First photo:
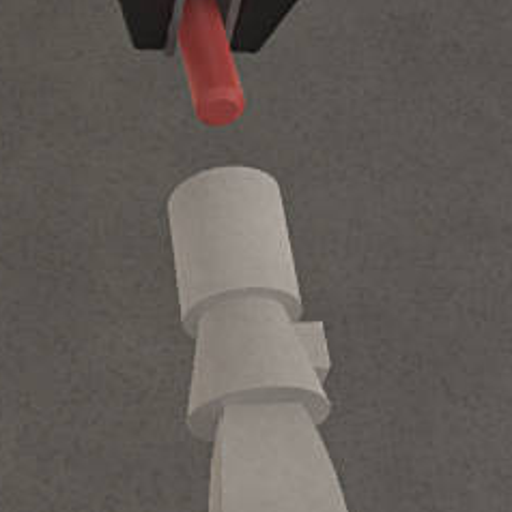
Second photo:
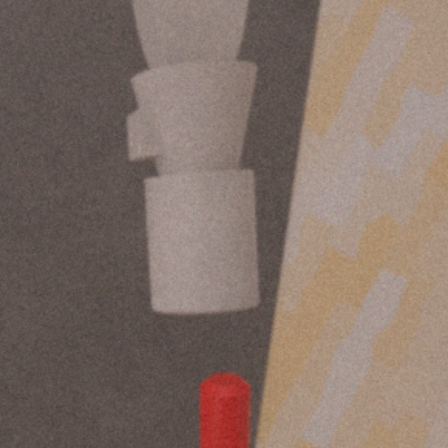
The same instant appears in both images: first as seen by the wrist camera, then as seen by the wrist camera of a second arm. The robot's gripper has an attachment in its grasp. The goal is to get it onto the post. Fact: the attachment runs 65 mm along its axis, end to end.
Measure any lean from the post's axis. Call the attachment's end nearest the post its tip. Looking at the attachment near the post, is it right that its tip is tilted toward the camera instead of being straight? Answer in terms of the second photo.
Yes
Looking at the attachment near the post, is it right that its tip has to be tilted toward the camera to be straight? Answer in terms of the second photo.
No
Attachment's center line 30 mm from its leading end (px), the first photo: (265, 465)
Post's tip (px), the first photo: (221, 112)
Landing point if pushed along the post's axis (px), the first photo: (214, 162)
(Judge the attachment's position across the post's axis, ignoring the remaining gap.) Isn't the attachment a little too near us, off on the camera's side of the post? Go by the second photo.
No
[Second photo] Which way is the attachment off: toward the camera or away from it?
Away from the camera, 7 mm.
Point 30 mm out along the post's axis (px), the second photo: (230, 79)
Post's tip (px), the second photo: (225, 379)
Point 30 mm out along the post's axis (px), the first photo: (278, 330)
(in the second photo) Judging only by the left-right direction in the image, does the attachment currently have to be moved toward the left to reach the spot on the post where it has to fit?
No
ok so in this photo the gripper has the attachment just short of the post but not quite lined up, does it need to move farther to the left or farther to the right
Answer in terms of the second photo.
farther to the right
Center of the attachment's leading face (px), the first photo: (223, 198)
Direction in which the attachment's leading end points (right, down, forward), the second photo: [0.07, 0.99, 0.11]
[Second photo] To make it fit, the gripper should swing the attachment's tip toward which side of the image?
Left
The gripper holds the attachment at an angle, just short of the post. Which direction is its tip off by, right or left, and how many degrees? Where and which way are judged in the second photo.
Right, 3 degrees
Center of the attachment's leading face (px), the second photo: (204, 307)
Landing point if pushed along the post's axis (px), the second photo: (204, 355)
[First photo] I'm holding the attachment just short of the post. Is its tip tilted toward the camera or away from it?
Toward the camera.
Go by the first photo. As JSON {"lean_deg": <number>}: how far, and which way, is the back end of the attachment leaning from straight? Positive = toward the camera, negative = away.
{"lean_deg": -11}
